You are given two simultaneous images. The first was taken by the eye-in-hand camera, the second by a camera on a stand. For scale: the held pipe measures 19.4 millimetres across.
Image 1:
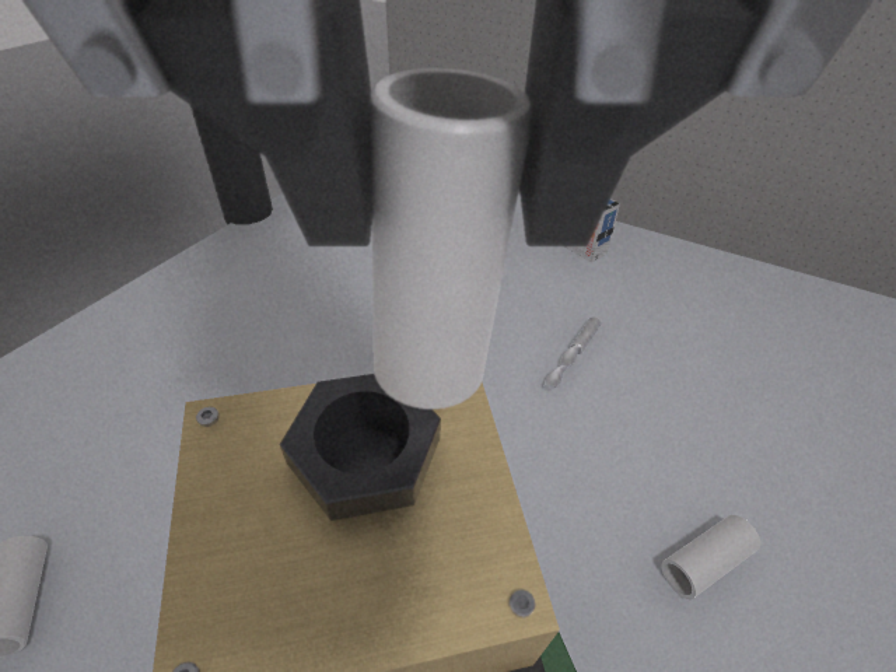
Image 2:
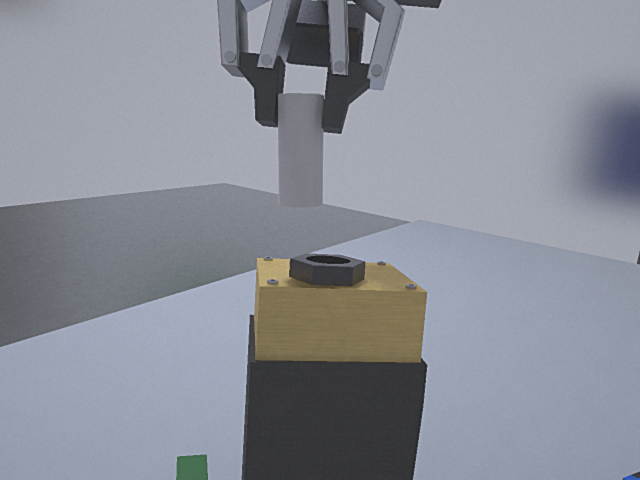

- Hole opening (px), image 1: (362,430)
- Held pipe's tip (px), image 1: (429,365)
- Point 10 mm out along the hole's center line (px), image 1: (358,403)
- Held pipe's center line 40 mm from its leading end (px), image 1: (448,148)
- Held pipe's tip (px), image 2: (300,203)
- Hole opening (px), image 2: (328,259)
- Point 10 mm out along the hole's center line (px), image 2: (329,237)
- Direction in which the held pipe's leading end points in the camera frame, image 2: [-0.01, 0.97, 0.23]
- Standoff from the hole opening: 23.8 mm
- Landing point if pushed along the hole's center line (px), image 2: (297,256)
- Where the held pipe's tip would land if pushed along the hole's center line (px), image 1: (427,436)

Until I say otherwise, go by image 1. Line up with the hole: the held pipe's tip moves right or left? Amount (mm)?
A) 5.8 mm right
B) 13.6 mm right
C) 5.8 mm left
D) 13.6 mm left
D

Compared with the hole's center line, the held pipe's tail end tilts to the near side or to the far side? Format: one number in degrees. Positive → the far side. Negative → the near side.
5.1

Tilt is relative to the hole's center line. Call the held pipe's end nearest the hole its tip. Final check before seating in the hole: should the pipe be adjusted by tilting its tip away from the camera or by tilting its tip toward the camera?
It should be adjusted by tilting its tip 5.1° away from the camera.

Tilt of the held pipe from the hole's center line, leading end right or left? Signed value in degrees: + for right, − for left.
-3.4

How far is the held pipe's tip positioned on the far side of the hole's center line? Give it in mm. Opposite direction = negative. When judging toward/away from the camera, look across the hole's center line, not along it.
-2.8

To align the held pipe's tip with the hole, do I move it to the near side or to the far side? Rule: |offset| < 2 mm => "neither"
Far side
